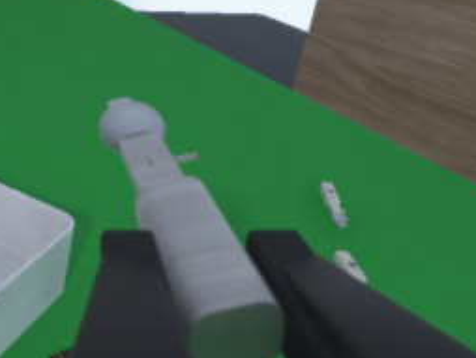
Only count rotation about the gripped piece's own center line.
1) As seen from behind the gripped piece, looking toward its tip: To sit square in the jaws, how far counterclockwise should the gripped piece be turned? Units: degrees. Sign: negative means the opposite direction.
-11
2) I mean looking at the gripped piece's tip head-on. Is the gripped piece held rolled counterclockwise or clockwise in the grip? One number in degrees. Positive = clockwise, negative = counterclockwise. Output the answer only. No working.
11
